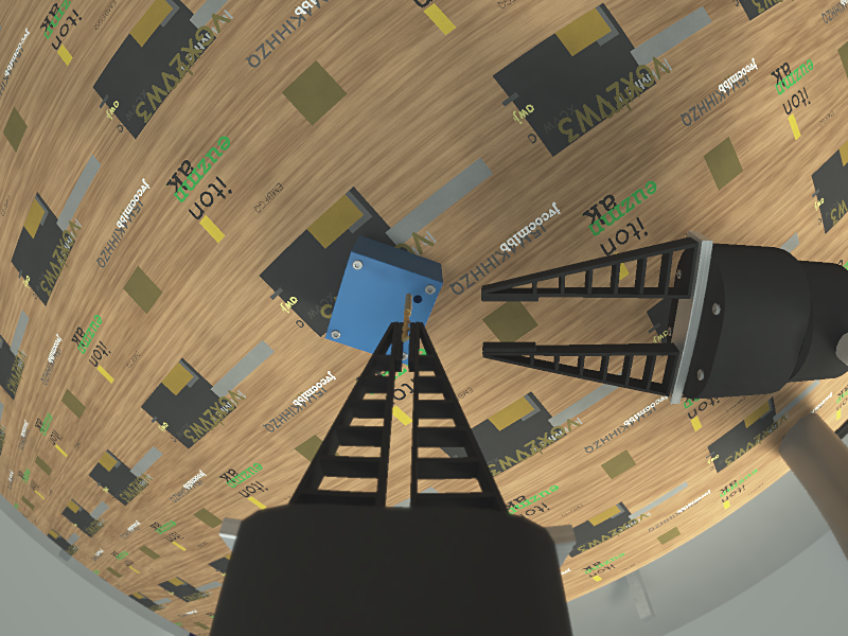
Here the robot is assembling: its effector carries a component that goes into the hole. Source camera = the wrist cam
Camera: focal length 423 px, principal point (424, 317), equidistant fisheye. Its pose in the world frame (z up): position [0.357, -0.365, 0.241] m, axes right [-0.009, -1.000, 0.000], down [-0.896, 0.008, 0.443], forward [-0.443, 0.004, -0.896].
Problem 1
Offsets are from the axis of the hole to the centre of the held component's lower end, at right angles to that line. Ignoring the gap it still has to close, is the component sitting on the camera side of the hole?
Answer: Yes
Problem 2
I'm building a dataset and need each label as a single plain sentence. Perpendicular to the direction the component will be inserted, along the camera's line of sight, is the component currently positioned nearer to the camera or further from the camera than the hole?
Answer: It is positioned nearer to the camera.
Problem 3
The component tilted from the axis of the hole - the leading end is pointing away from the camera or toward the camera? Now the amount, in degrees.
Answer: Away, 5°
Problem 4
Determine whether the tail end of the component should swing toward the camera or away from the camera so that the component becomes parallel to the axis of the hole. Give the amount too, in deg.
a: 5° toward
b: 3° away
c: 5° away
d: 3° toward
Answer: c
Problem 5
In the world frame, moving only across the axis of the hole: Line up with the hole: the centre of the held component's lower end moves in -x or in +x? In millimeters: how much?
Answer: -x, 5.4 mm
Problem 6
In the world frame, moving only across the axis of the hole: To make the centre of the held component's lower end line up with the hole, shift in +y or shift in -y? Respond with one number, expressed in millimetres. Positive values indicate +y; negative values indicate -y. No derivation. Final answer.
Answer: -4.4
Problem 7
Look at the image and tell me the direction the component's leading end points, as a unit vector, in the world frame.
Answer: [-0.09, 0.01, -1.00]
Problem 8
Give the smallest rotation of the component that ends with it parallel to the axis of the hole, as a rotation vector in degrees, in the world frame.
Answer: [-1, -5, 0]
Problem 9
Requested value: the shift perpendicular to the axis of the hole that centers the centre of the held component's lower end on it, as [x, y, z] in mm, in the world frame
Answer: [-5.4, -4.4, 0.0]
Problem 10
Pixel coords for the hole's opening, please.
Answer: (417, 299)
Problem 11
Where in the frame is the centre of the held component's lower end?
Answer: (408, 296)
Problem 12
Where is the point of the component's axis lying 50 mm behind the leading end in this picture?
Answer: (406, 334)
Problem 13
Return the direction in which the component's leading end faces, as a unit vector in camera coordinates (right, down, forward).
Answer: [-0.01, -0.36, 0.93]
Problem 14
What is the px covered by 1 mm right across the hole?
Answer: 1.9
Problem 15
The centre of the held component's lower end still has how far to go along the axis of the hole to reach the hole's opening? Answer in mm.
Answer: 8.1 mm
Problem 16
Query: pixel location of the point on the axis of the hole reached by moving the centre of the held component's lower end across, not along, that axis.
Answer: (417, 305)
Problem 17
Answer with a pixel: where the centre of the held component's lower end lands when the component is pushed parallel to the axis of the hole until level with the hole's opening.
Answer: (409, 290)
